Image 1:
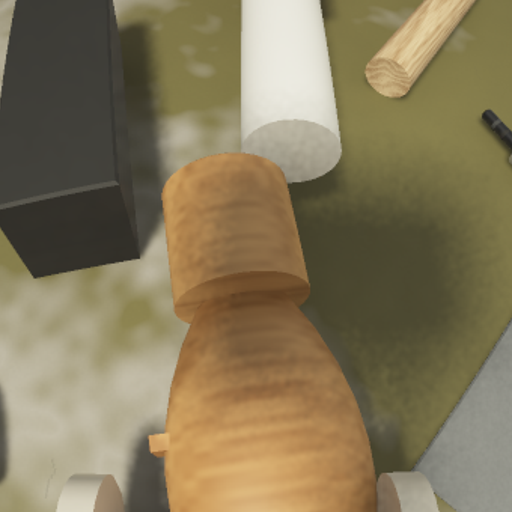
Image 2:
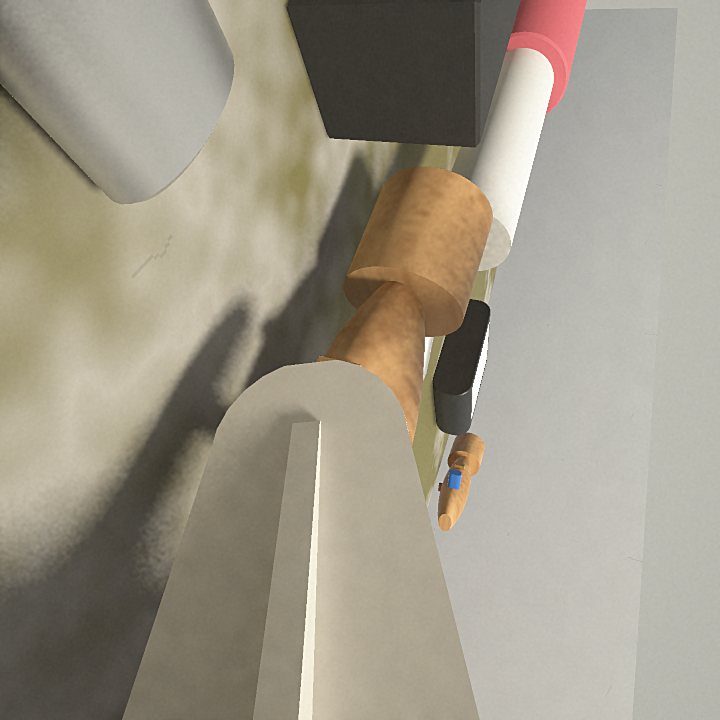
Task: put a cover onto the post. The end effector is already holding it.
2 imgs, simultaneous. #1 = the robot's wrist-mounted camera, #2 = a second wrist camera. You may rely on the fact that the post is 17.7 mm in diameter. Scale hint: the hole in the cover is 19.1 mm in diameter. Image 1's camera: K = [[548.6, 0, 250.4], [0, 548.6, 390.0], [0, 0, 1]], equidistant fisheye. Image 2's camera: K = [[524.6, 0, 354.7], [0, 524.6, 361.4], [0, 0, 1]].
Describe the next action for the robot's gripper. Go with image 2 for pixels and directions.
Swing the cover's tail end 9 degrees to the near side, pivoting on its leading end. Shift the cover 8.5 mm right and 9.8 mm to the far side. Then slide it straight on.
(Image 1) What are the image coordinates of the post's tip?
(291, 153)
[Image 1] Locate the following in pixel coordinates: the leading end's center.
(224, 190)
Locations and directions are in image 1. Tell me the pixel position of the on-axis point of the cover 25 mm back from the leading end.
(245, 317)
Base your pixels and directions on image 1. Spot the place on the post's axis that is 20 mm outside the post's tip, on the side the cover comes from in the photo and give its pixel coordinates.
(296, 249)
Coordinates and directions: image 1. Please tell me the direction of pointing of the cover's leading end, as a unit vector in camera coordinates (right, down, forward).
[-0.15, -0.96, 0.23]
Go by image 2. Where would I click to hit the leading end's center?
(435, 209)
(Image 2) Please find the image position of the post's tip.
(468, 241)
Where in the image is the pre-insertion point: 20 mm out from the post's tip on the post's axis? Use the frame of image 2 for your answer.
(446, 312)
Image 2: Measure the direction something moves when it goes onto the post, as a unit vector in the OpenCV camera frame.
[0.33, -0.81, 0.49]
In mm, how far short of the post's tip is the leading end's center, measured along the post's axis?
4.5 mm
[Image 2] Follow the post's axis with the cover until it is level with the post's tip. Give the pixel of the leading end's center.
(441, 194)
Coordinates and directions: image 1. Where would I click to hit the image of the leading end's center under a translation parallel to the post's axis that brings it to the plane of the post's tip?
(224, 171)
